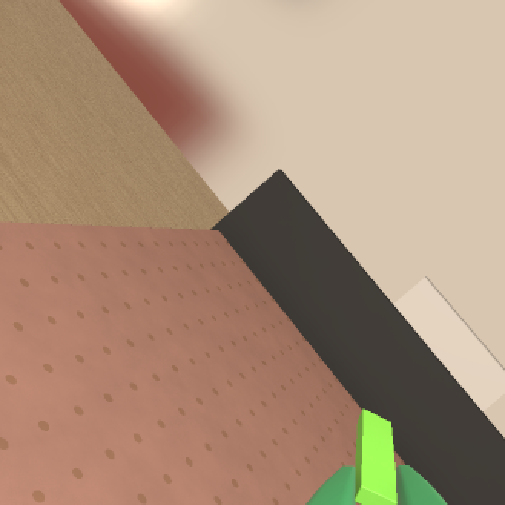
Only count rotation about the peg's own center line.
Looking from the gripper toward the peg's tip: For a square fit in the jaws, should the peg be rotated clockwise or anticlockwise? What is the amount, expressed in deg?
27° anticlockwise

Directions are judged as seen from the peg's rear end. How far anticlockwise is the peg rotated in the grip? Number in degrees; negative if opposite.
-27
